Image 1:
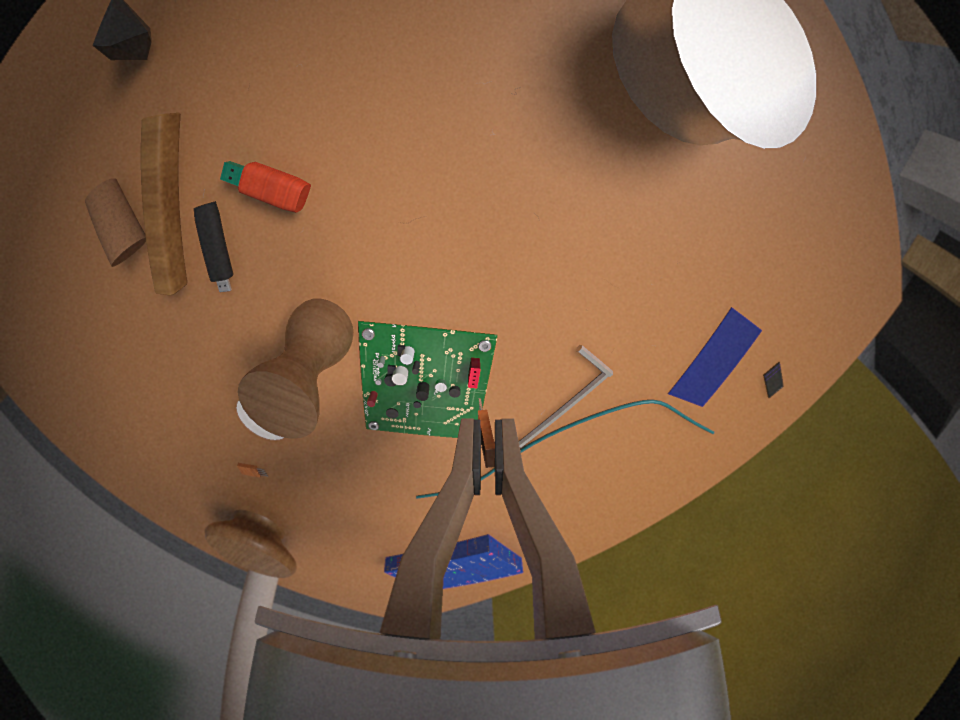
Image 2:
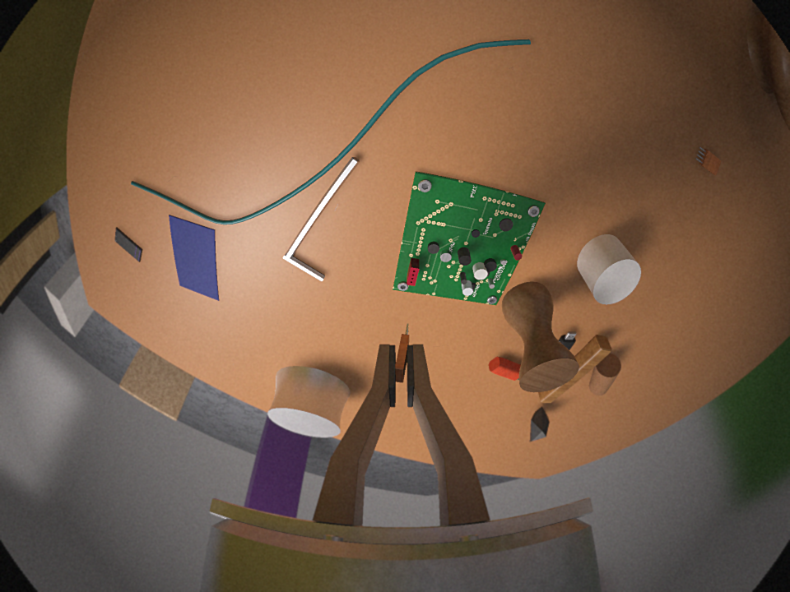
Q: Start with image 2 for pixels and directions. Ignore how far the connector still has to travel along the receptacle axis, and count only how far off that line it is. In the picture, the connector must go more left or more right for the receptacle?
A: More right

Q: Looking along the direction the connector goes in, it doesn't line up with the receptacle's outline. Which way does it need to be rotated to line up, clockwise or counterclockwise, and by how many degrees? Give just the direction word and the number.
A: clockwise 9

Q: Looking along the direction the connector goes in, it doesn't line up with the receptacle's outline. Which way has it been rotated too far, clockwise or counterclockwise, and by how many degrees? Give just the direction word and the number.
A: counterclockwise 9

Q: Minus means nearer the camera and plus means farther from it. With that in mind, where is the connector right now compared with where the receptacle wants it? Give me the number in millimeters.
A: +9 mm

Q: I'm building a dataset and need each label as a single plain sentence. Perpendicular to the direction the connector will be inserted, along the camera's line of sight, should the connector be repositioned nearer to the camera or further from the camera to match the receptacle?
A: It should be repositioned nearer to the camera.

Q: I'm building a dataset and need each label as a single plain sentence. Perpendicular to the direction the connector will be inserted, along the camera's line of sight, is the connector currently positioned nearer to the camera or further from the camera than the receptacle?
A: It is positioned further from the camera.

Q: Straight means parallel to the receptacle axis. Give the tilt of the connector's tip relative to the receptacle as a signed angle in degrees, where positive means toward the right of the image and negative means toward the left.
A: +6°

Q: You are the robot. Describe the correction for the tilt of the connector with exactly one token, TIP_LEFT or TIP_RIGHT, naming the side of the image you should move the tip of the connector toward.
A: TIP_LEFT

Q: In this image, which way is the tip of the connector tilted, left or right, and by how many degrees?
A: Right, 6 degrees
